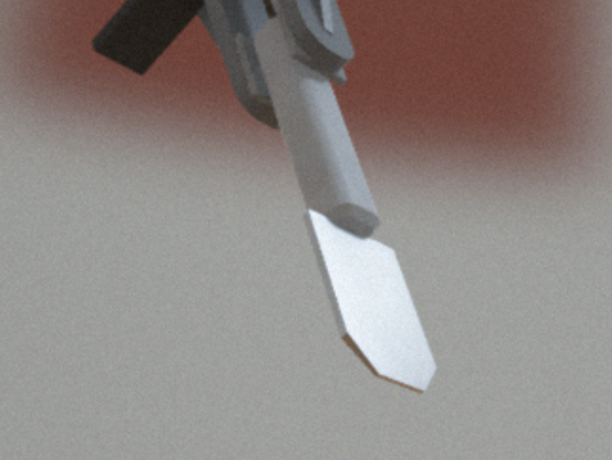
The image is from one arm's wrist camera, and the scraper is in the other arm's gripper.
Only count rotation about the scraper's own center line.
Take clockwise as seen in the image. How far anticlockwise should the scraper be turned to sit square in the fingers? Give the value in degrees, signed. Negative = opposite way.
0
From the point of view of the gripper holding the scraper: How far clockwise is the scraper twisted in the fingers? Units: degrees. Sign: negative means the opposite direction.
0
